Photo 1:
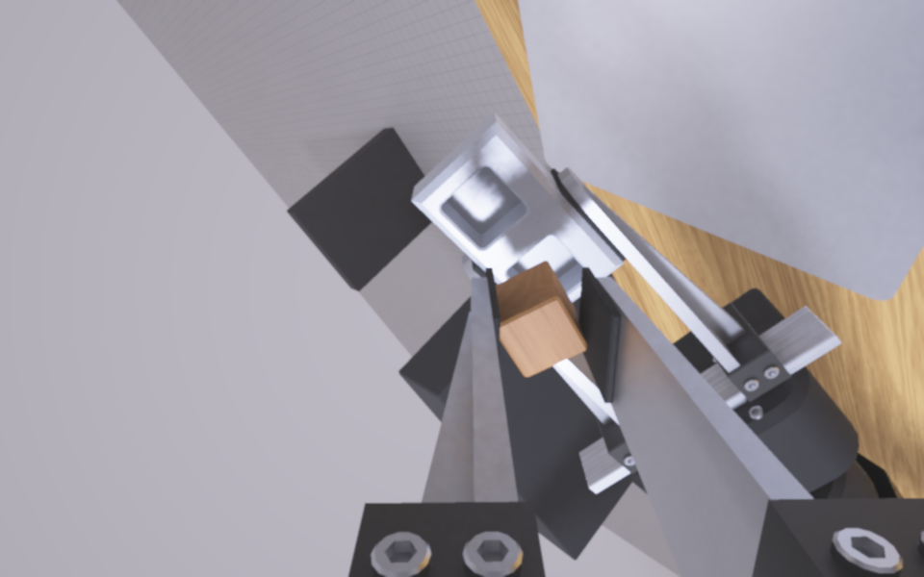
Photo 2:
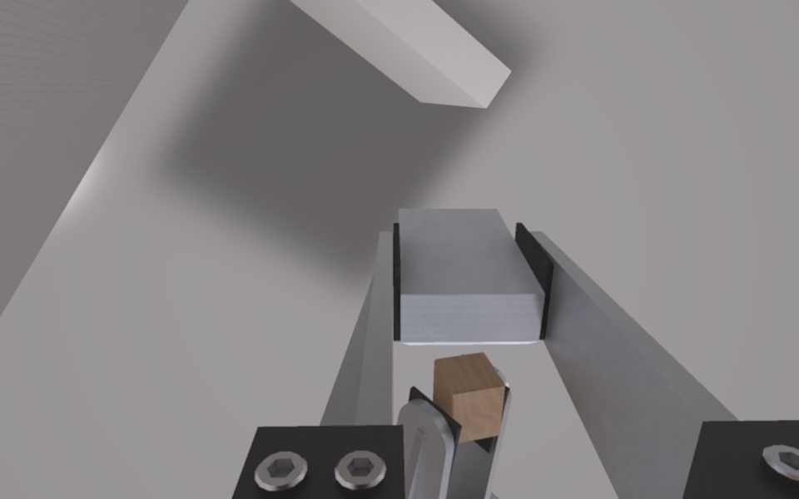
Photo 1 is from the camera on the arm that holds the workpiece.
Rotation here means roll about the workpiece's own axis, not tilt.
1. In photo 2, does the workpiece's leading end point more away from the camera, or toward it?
toward
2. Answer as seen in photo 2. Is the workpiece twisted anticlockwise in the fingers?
no
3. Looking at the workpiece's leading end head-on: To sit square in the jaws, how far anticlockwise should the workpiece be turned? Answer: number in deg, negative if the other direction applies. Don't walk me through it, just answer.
30
